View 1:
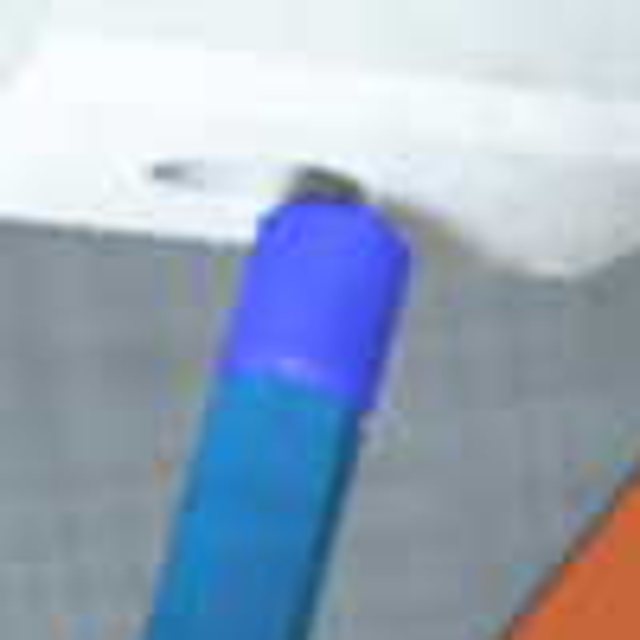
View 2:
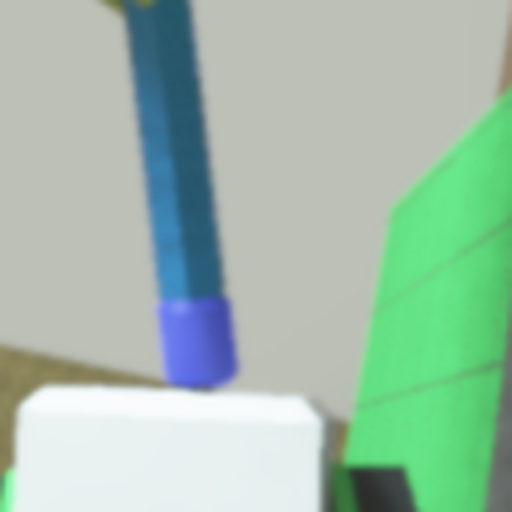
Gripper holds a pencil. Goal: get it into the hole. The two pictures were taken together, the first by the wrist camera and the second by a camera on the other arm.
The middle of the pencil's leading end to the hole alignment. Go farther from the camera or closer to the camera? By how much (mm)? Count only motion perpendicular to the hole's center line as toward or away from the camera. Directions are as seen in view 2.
closer, 5 mm
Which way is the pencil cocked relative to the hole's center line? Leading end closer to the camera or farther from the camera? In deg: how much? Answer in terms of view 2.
farther, 13°
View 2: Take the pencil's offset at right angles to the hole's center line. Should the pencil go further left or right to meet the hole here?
left
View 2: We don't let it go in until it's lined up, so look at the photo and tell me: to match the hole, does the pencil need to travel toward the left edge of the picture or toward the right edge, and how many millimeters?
Toward the left edge, 2 mm
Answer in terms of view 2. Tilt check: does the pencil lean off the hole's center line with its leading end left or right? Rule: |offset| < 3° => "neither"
right
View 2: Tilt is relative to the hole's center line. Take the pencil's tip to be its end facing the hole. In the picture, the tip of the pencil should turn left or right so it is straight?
left
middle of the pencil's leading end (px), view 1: (339, 225)
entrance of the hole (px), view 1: (252, 184)
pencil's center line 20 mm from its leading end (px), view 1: (240, 587)
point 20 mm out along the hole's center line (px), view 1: (231, 580)
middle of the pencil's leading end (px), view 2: (203, 383)
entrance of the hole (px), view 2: (182, 393)
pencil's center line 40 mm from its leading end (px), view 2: (160, 29)
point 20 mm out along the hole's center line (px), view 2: (189, 211)
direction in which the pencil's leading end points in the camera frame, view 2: [0.12, 0.99, 0.04]
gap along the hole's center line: 1 mm
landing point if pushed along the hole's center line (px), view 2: (203, 394)
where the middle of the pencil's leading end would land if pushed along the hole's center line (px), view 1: (340, 202)
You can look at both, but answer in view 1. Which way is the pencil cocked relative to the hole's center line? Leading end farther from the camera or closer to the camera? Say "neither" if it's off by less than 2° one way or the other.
farther
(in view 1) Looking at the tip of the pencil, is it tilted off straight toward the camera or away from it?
Away
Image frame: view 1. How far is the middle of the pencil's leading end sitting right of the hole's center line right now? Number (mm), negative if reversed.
5
